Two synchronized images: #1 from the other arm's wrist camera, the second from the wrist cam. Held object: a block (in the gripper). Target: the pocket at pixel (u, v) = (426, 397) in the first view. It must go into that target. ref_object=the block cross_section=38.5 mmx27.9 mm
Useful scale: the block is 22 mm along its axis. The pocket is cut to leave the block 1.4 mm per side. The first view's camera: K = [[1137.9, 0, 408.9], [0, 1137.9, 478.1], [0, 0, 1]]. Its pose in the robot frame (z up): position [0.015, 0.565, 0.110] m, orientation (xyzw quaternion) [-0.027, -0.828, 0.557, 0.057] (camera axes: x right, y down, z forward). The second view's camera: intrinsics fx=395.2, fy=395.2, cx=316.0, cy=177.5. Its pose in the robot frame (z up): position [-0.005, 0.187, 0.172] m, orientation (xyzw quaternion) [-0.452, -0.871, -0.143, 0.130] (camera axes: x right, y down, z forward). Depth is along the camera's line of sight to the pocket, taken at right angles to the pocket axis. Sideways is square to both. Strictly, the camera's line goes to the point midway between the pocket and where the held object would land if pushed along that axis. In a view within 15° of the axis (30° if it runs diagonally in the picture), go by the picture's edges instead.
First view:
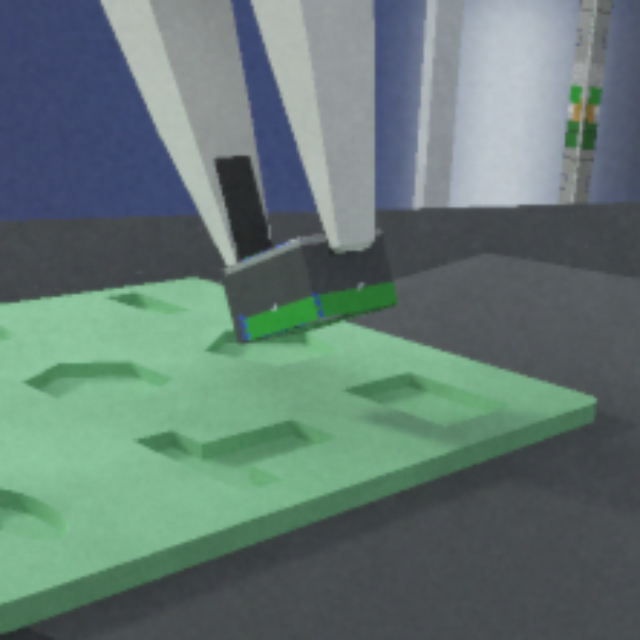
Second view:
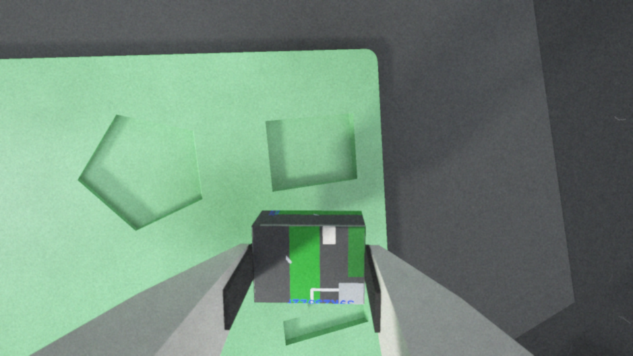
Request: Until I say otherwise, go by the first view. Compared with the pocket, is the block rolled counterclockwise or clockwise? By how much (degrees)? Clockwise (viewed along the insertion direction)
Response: clockwise, 4.3°

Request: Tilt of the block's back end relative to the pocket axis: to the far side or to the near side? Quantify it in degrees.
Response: far side, 16.3°

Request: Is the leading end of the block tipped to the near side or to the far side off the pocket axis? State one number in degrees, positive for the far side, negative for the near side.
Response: -16.3

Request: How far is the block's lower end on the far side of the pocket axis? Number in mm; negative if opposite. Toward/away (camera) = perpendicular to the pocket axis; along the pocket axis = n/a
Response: -15.9

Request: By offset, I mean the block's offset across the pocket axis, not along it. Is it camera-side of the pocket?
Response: Yes.

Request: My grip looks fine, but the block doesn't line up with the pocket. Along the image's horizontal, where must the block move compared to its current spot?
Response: To the right of it.

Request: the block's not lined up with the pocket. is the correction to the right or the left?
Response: to the right

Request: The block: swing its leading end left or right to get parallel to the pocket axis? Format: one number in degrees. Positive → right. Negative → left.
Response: -16.7
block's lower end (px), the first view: (317, 325)
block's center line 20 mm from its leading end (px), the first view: (299, 254)
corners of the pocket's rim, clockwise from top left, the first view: (340, 389), (409, 372), (512, 405), (445, 426)
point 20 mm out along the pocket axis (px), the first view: (430, 332)
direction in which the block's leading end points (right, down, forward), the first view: [0.23, 0.97, 0.10]
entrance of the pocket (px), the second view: (313, 151)
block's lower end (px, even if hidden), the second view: (311, 244)
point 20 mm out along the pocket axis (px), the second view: (331, 155)
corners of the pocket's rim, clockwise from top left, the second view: (265, 120), (353, 113), (357, 179), (272, 191)
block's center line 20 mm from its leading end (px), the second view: (308, 264)
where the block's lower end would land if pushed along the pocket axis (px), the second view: (293, 229)
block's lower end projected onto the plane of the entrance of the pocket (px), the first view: (314, 408)
